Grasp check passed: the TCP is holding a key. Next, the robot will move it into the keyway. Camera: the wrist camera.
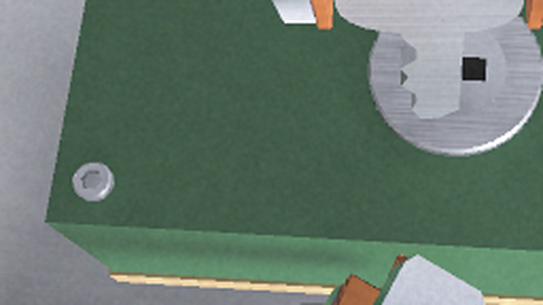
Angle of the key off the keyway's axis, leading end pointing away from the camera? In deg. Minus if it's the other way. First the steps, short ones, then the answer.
If it were straight, the key would be seen about 19° from end-on
It's seen about 20° from end-on
Its rear end leans 20 - 19 = 1° away from the camera, so its leading end points towards the camera
Answer: -1

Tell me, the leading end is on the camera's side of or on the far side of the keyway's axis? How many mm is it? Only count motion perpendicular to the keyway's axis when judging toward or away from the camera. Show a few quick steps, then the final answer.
Leading end at (428, 108), keyway at (455, 68)
Gap along the axis ≈ 5.1 mm
Pushed straight in, it lands at (429, 120)
Its miss has a component of 52.6 px towards the camera
Scale that way ≈ 7.22 px/mm
Offset = 52.6 / 7.22 = 7.3 mm
Answer: camera's side, 7.3 mm

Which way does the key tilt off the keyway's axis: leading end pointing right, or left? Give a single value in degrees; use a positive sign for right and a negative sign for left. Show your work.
Leading end at (428, 108)
30 mm back along its center line: (429, 6)
If it were straight, that would be at (424, 14)
The difference has a component of 4.5 px right
At about 9.83 px/mm, that's 4.5 / 9.83 = 0.5 mm
Its rear end leans asin(0.5 / 30) = 1° that way, so its leading end points left
Answer: -1

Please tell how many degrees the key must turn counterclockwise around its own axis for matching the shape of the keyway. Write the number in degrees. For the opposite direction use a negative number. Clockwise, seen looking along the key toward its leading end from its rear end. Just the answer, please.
-4

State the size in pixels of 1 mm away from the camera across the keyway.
7.1

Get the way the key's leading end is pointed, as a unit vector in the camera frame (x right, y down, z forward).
[-0.01, 0.38, 0.92]

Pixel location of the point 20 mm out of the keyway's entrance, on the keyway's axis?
(457, 7)
